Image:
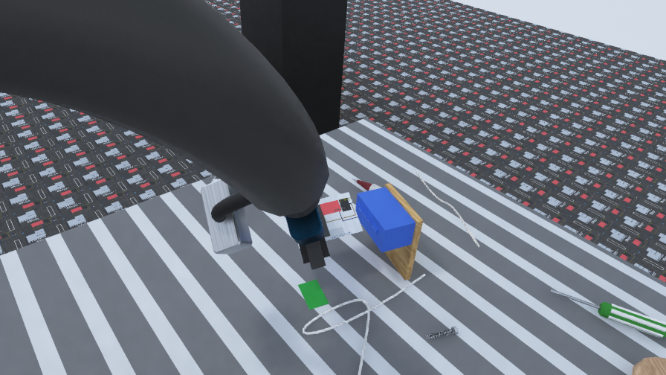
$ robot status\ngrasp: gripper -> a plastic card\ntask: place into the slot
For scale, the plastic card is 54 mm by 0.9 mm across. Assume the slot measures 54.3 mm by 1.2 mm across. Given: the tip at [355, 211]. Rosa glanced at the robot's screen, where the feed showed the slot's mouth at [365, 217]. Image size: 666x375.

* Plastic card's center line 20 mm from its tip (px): [341, 214]
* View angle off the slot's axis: 67°
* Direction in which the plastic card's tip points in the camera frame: [0.91, -0.21, 0.37]
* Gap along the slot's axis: 11.7 mm
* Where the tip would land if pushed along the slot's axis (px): [364, 209]
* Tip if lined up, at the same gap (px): [357, 219]
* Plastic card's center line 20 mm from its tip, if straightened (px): [341, 214]
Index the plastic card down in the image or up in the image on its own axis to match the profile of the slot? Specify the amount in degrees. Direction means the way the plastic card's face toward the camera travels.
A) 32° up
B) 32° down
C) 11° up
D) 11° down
A
